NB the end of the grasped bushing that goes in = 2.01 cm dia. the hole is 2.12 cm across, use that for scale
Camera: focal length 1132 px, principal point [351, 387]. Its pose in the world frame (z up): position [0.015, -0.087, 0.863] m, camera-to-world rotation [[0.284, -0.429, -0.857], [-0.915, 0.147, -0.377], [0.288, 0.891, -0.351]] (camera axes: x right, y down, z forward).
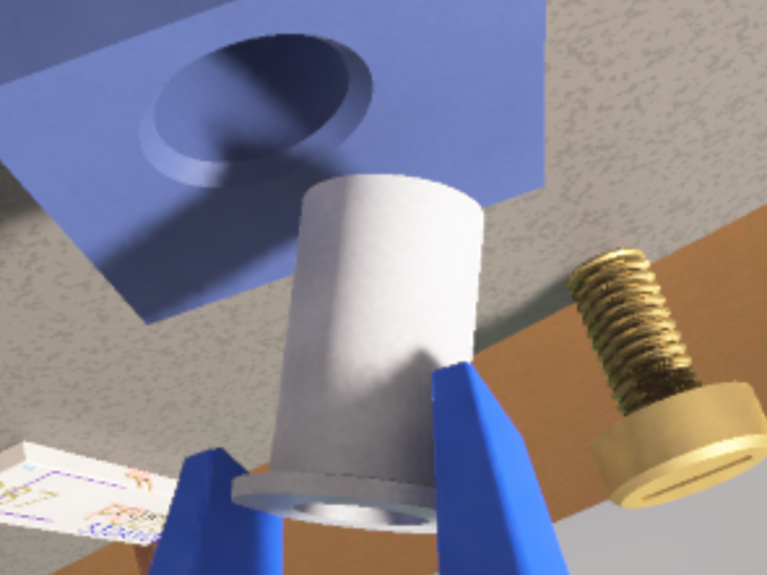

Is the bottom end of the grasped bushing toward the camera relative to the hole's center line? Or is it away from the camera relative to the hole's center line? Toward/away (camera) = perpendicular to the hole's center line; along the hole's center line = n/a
away
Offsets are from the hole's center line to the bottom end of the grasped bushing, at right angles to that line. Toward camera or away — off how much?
11.4 mm away from the camera.
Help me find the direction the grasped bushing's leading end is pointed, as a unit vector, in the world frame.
[0.26, -0.32, -0.91]
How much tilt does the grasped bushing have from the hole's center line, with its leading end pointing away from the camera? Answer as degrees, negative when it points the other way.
-5.5
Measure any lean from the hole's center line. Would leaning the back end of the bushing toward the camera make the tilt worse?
No
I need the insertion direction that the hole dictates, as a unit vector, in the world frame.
[0.00, 0.00, -1.00]
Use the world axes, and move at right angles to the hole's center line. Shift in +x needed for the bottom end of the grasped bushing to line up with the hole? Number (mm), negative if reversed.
5.6
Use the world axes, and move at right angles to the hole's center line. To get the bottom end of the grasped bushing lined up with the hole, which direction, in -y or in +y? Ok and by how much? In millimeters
+y, 14.4 mm
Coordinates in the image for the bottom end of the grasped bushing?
[392, 211]
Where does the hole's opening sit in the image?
[258, 117]
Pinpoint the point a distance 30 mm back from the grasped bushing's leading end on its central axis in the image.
[364, 479]
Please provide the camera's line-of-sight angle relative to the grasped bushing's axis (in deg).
68.3°
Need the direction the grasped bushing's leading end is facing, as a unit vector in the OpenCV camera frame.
[0.11, -0.97, 0.22]
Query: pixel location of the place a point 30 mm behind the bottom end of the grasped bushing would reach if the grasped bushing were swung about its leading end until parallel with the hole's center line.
[481, 459]
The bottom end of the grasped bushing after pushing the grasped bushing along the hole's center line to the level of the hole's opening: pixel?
[367, 141]
